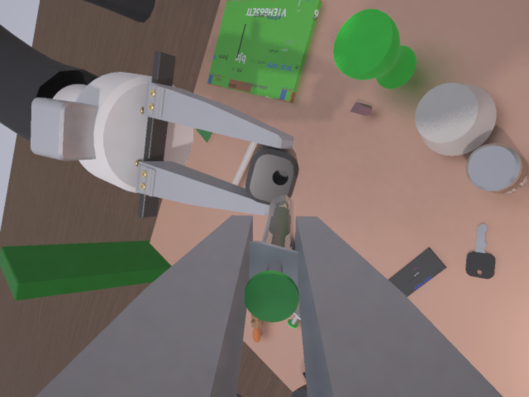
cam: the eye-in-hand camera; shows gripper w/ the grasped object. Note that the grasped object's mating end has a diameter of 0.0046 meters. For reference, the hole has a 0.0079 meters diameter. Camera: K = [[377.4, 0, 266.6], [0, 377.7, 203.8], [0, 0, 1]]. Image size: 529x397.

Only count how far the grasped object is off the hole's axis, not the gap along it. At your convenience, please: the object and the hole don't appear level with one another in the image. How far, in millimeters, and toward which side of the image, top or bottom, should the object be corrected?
Toward the top, 3.1 mm
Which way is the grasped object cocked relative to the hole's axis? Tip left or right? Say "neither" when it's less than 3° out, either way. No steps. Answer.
neither
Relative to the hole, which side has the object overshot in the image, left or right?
Right
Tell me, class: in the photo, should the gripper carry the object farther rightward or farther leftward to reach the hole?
It should carry it farther leftward.
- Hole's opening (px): [280, 177]
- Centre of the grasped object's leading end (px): [283, 198]
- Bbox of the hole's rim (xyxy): [272, 169, 288, 185]
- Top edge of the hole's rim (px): [280, 169]
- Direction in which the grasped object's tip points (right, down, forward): [0.08, -0.29, 0.95]
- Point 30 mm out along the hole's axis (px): [279, 193]
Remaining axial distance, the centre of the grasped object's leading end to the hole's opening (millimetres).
Unclear from nearly end-on: about 17 to 36 mm. A look from the side would settle it.
